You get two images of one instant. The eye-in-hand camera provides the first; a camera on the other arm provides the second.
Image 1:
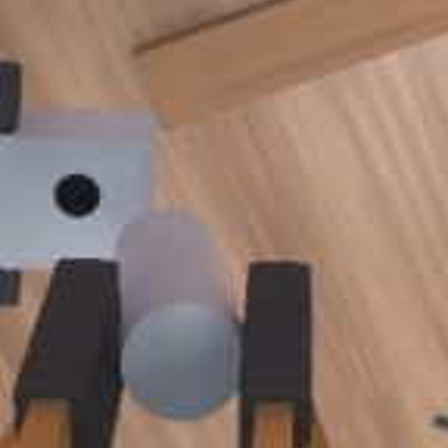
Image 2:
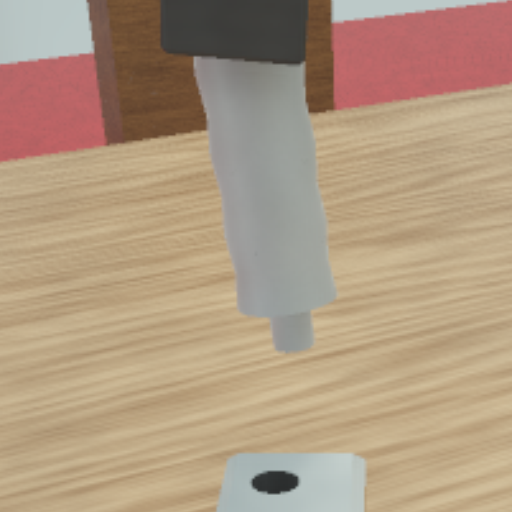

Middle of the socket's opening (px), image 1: x=77, y=195
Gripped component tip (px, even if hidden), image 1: x=164, y=249
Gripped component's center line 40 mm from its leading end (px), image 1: x=181, y=350
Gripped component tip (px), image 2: x=294, y=345
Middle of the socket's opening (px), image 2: x=275, y=482
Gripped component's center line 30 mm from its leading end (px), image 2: x=251, y=76
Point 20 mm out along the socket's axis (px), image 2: x=267, y=316
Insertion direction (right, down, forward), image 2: [0.00, 0.85, 0.52]
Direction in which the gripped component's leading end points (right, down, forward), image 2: [0.12, 0.88, 0.46]
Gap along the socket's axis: 1.23 cm
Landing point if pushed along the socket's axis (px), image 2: x=298, y=440
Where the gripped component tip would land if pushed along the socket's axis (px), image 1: x=167, y=215
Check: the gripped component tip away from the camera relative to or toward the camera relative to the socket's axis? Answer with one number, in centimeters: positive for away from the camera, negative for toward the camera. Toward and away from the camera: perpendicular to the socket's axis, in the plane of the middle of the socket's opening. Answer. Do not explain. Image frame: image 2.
1.06
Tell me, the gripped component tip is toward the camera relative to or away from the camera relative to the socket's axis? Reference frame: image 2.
Away
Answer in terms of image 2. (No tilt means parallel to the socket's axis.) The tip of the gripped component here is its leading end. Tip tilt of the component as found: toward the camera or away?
As found, the tip is tilted 4° toward the camera.
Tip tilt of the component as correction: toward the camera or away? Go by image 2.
As correction, the tip should be tilted 4° away from the camera.
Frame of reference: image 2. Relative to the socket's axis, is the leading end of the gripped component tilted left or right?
Right
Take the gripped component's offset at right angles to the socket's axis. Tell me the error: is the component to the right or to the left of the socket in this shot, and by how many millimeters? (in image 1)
To the right, 11.0 millimeters
